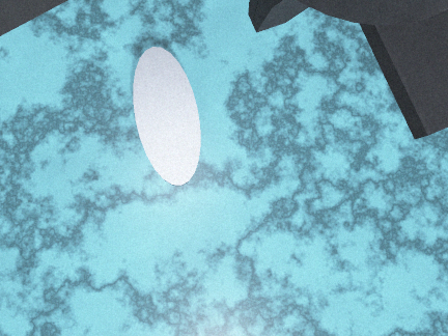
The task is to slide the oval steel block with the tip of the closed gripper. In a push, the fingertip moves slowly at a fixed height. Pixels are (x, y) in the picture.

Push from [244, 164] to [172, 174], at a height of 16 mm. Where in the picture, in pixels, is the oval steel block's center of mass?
[167, 117]

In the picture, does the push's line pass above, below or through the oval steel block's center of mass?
Below it

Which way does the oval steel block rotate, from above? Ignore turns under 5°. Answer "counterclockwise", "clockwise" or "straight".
clockwise
